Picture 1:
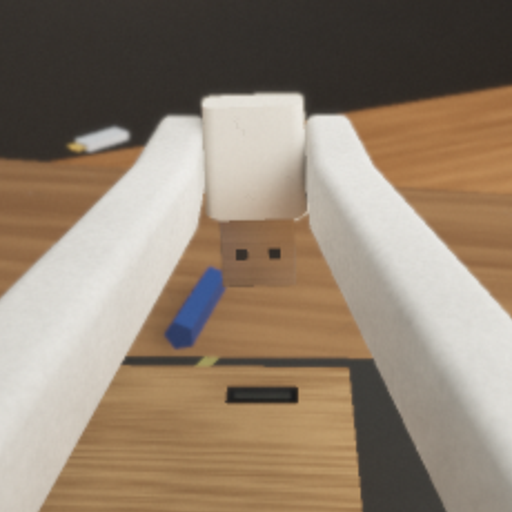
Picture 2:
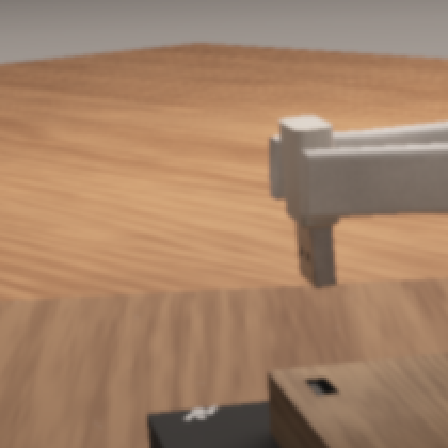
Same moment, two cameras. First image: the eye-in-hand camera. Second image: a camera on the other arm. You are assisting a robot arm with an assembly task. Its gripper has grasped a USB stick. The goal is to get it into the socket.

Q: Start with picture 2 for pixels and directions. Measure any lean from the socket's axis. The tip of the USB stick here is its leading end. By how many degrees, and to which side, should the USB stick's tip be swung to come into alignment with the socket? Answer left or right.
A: 3 degrees, left
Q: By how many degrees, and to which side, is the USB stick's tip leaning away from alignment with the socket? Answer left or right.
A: 3 degrees, right
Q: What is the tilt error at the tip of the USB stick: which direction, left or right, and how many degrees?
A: Right, 3°
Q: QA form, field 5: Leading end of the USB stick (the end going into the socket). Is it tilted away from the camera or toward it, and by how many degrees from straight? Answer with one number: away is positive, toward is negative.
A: 2°
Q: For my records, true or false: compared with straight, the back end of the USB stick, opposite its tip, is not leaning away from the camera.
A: True
